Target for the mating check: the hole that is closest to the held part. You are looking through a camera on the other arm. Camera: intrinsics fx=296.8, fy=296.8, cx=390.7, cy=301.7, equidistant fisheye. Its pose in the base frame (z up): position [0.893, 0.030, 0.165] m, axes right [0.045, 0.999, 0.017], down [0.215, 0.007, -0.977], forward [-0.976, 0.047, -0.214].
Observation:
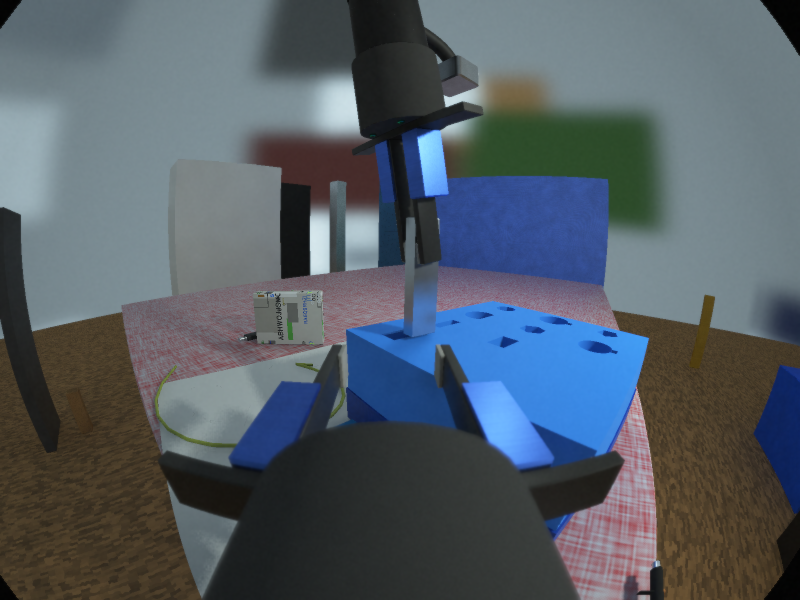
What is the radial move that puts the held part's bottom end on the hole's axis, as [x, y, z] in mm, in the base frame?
[-7.3, -13.0, 0.0]

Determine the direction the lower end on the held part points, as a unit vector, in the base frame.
[0.00, 0.00, -1.00]

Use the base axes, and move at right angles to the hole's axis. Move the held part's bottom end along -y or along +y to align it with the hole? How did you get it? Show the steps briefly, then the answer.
Move right ≈ -13.8 mm, along [0.12, 0.99, 0.00]
Move to the far side ≈ 5.7 mm, along [-0.99, 0.12, 0.00]
y: -13.8 × 0.99 + 5.7 × 0.12 = -13.0 mm
So: -y

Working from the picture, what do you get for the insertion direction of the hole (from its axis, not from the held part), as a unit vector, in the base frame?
[0.00, 0.00, -1.00]
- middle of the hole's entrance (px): [402, 333]
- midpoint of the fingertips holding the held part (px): [421, 261]
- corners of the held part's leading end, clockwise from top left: [404, 334], [426, 329], [433, 332], [412, 337]
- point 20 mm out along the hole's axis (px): [402, 309]
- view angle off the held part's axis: 72°

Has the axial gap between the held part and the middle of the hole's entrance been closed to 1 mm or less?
no
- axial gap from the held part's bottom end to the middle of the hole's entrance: 2.8 mm
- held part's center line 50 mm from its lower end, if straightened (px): [421, 269]
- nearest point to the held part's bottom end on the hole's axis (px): [402, 330]
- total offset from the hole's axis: 14.9 mm
